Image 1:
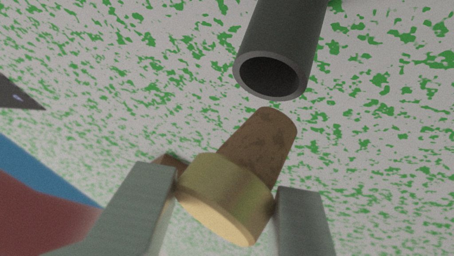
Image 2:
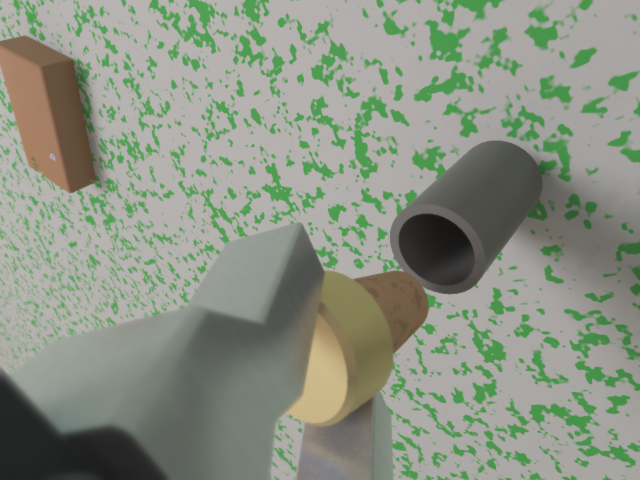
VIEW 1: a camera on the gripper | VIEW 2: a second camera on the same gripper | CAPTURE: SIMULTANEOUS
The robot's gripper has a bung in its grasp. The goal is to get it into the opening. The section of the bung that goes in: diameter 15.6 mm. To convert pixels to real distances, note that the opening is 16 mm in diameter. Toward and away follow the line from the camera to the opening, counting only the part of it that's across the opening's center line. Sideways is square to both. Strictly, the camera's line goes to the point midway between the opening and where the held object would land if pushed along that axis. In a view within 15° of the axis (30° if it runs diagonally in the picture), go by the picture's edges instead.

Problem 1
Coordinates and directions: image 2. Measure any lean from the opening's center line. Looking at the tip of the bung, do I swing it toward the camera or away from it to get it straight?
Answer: Toward
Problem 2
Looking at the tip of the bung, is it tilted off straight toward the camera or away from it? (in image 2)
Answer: Away
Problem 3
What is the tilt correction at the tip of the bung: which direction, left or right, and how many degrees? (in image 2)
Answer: Left, 12°
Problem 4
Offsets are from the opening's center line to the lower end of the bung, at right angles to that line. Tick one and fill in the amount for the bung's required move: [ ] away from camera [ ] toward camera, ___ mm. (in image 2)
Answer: Toward camera, 6 mm
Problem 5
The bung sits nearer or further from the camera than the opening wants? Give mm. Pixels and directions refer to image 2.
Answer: Further, 6 mm.
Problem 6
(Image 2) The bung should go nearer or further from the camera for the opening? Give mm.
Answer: Nearer, 6 mm.
